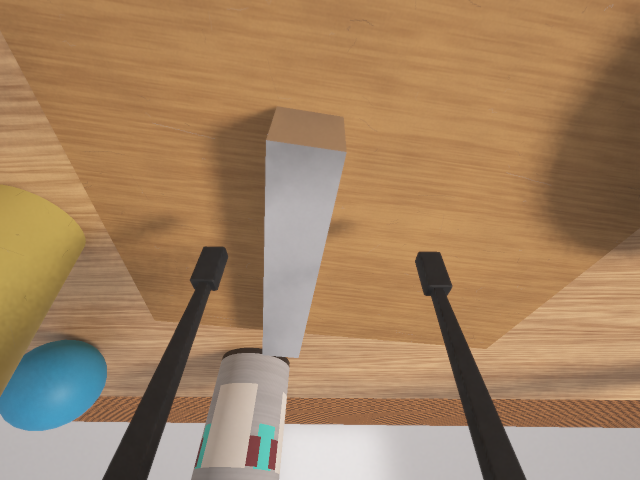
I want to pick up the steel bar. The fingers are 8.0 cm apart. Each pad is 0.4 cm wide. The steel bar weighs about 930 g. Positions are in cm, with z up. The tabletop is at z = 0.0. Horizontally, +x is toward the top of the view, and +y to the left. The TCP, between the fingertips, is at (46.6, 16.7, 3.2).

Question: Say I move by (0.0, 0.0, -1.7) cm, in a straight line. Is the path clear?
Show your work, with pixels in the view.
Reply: Path of the gripper's tip: (321, 254) to (322, 226)
Height above the table: 3.2 cm to 1.5 cm
Nothing is in the way.
Answer: Yes.

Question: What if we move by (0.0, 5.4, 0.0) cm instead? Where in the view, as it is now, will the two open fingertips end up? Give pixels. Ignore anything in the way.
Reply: (101, 249) and (288, 254)

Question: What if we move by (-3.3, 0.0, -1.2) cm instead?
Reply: (246, 275) and (396, 279)

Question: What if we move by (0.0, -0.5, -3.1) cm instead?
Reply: (252, 206) and (413, 210)

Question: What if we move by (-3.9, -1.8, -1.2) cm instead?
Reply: (281, 283) and (427, 287)
